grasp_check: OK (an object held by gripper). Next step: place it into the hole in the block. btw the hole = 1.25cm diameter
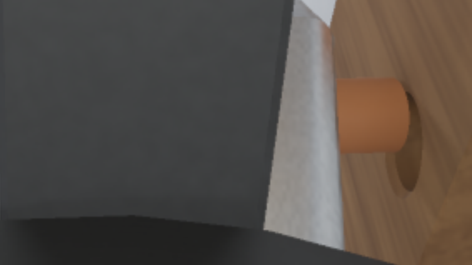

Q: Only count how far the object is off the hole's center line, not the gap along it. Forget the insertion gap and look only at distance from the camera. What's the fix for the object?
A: Move it toward the camera.
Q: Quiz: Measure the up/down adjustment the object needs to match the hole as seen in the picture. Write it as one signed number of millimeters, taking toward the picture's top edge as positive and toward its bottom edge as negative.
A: -4 mm
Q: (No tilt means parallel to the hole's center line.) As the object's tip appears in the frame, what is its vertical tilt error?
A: Tip tilted up
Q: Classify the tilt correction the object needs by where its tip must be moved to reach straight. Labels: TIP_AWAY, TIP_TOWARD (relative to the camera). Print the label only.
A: TIP_TOWARD
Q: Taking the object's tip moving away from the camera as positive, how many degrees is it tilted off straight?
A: 7°
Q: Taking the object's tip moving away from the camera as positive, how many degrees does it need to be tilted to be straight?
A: -7°
